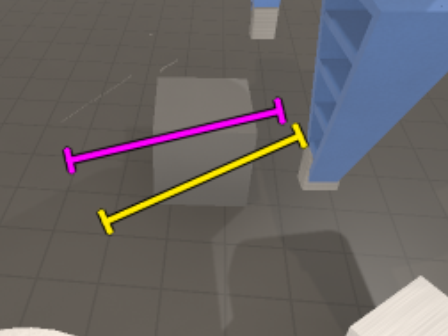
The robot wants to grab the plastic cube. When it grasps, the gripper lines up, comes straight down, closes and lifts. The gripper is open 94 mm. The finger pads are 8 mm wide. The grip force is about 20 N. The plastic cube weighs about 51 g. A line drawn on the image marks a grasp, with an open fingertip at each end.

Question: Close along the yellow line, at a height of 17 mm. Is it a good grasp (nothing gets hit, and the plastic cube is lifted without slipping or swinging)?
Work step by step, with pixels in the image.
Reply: Open fingertips: (105, 221) and (299, 135)
Way in: clear.
The fingers overlap it by 21 mm from their tips.
They only catch its edge, so the first finger pushes it aside.
Answer: No.
